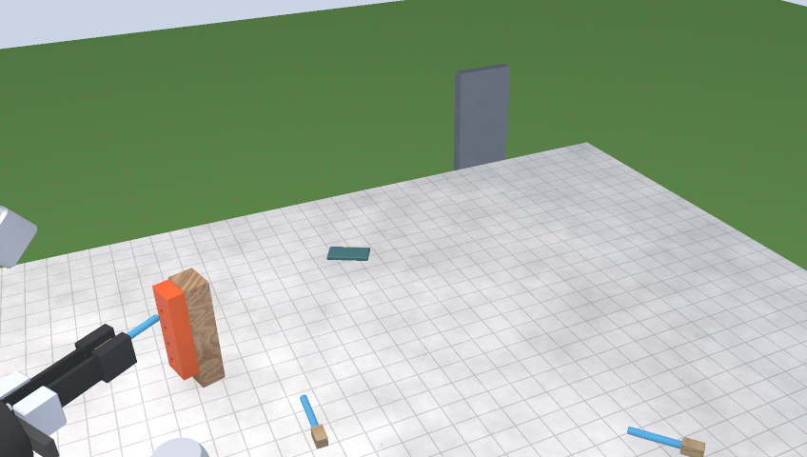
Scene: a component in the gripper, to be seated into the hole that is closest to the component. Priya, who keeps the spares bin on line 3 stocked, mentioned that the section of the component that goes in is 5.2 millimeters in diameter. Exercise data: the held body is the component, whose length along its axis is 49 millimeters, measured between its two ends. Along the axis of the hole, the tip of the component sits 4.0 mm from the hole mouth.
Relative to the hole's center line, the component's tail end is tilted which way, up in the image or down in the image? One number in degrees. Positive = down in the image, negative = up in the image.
10

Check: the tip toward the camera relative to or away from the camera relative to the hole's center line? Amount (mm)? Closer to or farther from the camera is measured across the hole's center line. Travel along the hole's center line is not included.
Hard to tell from this view: somewhere between 5.0 mm toward and 5.0 mm away. A closer look or another angle would help.

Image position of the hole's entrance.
(162, 314)

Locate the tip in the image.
(157, 316)

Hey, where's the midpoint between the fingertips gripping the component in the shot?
(121, 342)

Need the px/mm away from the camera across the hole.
0.4

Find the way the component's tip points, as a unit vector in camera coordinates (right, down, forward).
[0.54, -0.43, 0.72]

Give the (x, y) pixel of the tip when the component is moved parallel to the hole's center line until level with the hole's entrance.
(163, 314)

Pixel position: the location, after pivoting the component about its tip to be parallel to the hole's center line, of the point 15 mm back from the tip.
(137, 325)
